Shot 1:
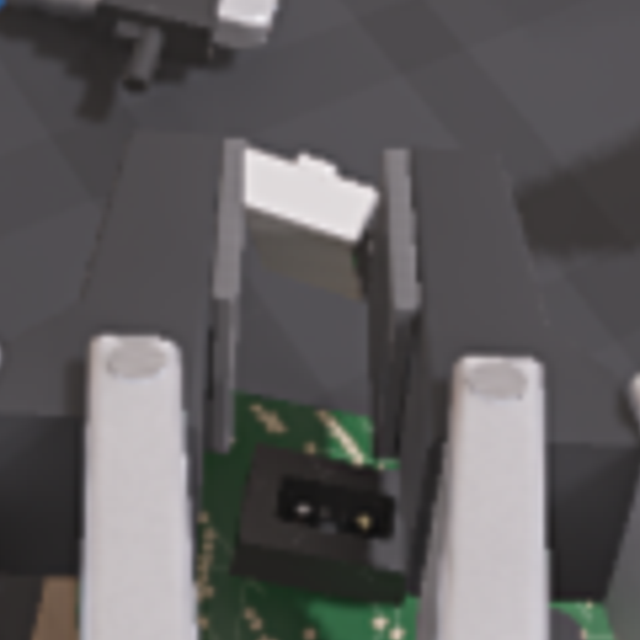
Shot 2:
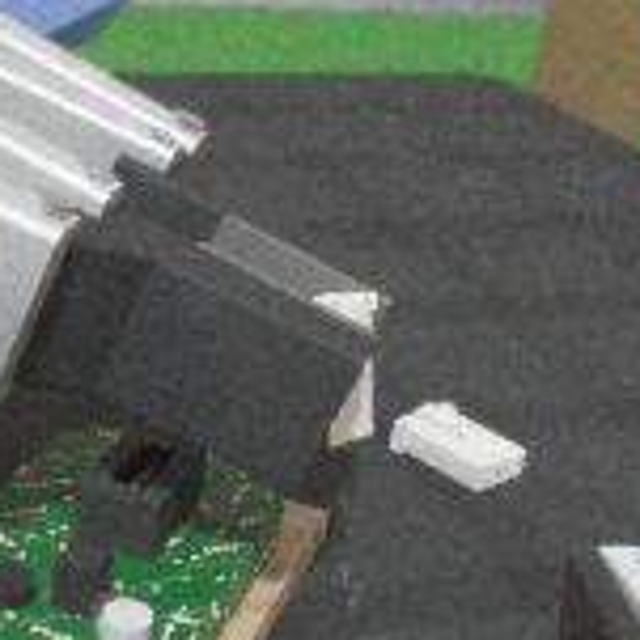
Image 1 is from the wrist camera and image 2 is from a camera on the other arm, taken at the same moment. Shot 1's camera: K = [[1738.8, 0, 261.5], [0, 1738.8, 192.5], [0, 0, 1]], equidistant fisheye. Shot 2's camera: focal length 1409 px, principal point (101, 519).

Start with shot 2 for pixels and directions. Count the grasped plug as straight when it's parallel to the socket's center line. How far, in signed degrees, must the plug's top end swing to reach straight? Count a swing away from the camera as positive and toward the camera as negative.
-17.9°

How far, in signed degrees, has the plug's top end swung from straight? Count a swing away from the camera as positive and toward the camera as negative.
+17.9°

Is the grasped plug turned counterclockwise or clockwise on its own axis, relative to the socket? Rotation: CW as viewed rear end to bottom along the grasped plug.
Clockwise

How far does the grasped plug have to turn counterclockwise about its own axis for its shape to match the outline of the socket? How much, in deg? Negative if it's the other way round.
14.8

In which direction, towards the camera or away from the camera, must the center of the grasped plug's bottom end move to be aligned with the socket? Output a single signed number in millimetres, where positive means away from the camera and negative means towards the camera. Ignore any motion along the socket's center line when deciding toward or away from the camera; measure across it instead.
0.3

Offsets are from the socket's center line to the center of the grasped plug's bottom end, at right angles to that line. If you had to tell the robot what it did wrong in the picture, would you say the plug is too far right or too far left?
I'd say it's too far right.

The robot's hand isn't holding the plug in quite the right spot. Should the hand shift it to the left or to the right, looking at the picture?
It should shift it to the left.

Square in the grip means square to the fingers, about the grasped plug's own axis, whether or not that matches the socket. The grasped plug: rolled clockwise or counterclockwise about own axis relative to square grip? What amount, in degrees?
20.3° clockwise

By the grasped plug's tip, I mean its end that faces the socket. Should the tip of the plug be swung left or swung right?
It should be swung left.

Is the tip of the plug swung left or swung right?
It's swung right.

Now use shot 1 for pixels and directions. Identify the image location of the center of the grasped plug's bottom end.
(321, 266)

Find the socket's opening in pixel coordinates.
(336, 508)

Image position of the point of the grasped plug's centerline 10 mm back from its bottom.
(309, 226)

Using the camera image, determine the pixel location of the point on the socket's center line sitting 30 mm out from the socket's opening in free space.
(404, 345)

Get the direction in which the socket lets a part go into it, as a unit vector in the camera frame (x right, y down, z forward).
[-0.15, 0.59, 0.79]

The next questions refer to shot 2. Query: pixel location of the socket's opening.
(144, 465)

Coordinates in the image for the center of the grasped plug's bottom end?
(335, 440)

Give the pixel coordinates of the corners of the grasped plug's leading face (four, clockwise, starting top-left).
(296, 447), (341, 432), (373, 434), (329, 449)

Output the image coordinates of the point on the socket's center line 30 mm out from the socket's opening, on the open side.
(168, 240)

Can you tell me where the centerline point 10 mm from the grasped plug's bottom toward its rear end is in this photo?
(333, 359)

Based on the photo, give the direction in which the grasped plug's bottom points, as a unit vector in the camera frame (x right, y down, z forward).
[0.06, 0.97, 0.22]

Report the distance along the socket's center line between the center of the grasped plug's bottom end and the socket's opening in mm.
7.4 mm

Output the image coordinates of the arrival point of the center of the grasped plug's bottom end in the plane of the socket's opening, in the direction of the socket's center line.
(325, 492)

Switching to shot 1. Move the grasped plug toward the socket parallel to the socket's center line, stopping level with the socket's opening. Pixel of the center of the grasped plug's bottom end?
(308, 306)

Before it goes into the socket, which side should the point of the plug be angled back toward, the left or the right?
It should be angled back toward the left.

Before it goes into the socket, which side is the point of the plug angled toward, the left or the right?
It's angled toward the right.
